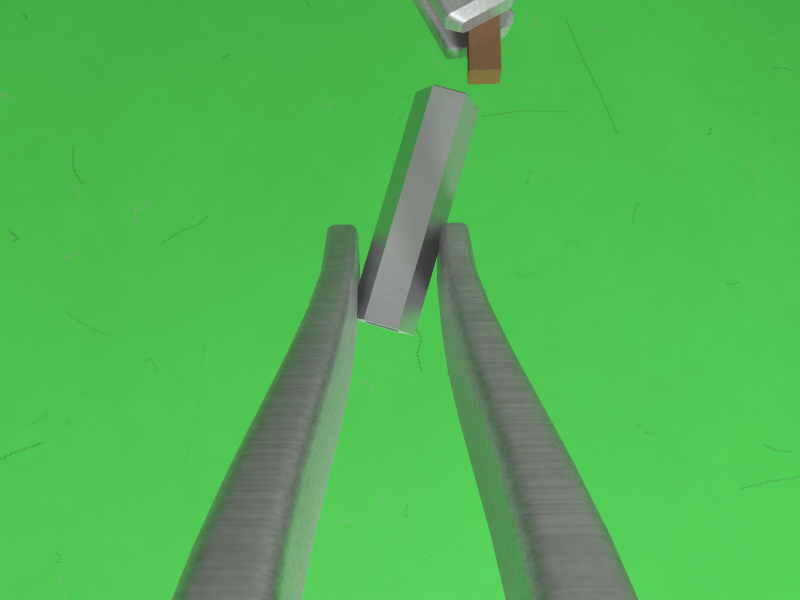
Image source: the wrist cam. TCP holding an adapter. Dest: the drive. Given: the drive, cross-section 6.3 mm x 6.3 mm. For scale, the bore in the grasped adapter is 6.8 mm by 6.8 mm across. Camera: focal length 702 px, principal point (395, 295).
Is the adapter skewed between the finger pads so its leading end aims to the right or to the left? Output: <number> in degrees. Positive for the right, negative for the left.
+17
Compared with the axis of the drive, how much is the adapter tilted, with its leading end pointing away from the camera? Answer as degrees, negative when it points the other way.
0
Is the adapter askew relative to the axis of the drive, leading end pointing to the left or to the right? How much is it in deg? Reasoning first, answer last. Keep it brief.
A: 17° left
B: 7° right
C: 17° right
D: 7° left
Leading end at (448, 99)
30 mm back along its center line: (405, 244)
If it were straight, that would be at (450, 249)
The difference has a component of 44.9 px to the left
At about 5.22 px/mm, that's 44.9 / 5.22 = 8.6 mm
Its back end leans asin(8.6 / 30) = 17° that way, so its leading end points to the right
Answer: C
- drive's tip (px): (484, 77)
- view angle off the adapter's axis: 68°
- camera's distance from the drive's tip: 14.6 cm
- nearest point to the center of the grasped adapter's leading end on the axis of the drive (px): (484, 99)
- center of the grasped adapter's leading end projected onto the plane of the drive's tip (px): (447, 77)
